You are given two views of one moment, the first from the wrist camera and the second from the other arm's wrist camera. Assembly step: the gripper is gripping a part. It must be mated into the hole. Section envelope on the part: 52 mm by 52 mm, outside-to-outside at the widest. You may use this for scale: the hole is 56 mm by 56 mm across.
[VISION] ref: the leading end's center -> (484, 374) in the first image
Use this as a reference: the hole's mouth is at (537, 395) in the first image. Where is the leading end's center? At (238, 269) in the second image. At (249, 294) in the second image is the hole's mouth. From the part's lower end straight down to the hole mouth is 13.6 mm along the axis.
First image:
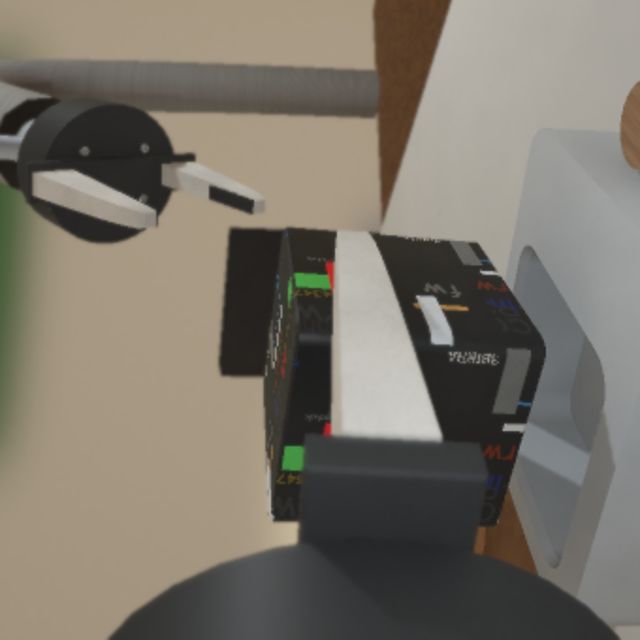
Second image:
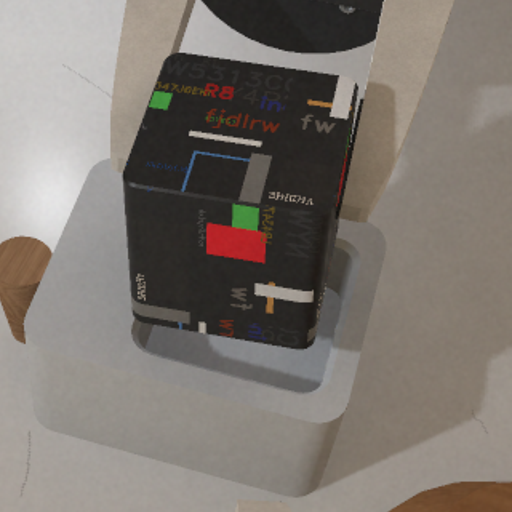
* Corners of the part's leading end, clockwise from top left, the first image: (476, 239), (549, 346), (495, 532), (440, 393)
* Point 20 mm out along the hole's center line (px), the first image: (459, 393)
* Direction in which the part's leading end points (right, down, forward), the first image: [0.99, 0.09, 0.14]
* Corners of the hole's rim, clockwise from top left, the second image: (185, 203), (358, 248), (319, 394), (132, 343)
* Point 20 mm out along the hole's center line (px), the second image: (256, 252)
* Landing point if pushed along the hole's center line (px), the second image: (233, 296)
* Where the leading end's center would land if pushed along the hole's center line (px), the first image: (537, 375)
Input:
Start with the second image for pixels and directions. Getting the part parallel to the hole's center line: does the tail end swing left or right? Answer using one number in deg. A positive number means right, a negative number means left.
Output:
4.3
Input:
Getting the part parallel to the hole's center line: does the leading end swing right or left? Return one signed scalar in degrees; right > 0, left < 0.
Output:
-4.3
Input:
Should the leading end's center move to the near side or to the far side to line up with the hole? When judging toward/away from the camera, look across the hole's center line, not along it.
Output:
Far side
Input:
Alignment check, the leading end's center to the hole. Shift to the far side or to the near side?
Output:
Far side
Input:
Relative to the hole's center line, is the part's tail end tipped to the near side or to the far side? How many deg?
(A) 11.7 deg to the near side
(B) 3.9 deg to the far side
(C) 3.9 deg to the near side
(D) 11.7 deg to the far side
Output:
B
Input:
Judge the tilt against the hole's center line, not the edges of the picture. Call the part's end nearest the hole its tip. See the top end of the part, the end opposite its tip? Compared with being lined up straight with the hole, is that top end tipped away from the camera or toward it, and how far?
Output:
Away from the camera, 3.9 degrees.
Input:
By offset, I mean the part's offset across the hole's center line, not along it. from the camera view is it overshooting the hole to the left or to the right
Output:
to the left
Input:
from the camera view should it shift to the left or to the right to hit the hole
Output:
to the right
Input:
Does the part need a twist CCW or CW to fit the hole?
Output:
It needs a 3.1° twist CW.
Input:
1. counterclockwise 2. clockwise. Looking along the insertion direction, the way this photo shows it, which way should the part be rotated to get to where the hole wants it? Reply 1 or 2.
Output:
2
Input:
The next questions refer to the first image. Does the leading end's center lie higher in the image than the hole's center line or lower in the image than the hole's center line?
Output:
Higher
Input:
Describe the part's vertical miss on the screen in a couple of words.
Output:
Too far up
